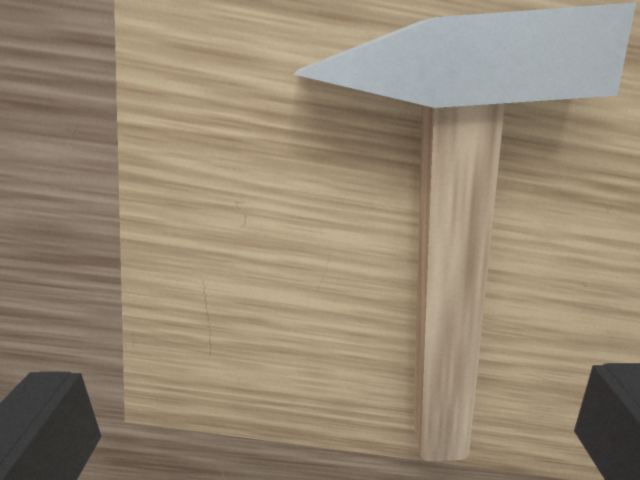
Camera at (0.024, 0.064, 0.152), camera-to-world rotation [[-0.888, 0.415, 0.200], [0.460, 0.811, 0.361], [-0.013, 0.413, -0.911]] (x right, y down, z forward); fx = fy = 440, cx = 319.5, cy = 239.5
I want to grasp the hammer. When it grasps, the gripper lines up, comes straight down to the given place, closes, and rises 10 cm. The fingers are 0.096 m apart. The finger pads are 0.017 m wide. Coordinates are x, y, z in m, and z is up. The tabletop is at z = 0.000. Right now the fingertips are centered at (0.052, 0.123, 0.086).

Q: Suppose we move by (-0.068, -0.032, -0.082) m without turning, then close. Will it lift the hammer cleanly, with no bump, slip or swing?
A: No

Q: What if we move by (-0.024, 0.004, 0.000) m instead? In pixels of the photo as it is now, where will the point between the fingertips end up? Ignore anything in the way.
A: (458, 372)

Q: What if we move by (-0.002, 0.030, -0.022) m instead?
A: (389, 412)

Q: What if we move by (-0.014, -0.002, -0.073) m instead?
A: (364, 223)

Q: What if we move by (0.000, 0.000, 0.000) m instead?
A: (335, 400)

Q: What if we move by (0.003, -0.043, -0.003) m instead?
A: (202, 220)

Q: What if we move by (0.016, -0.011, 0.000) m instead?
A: (238, 391)

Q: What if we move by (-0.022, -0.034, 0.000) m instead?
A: (359, 206)
